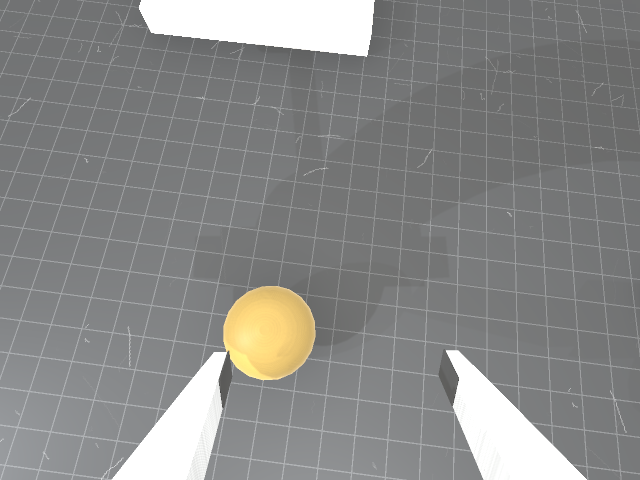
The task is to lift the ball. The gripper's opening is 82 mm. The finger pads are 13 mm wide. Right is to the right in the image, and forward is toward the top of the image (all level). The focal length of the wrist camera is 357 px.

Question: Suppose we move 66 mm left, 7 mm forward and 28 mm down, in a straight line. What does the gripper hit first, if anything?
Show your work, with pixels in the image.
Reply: Path of the gripper's tip: [336, 362] to [192, 344]
Height above the table: 58 mm to 30 mm
After 60 mm, a finger hits the ball at [303, 347].
Answer: The ball

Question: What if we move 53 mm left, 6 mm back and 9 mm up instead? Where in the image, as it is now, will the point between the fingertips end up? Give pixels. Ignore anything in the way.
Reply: [190, 383]

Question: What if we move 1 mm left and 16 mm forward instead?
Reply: [333, 319]

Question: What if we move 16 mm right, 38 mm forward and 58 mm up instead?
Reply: [412, 223]

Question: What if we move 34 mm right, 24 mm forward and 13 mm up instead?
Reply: [427, 297]

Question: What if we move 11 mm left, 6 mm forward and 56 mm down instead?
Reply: [308, 344]

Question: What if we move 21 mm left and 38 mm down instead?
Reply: [287, 358]

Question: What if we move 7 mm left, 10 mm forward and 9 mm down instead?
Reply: [319, 336]
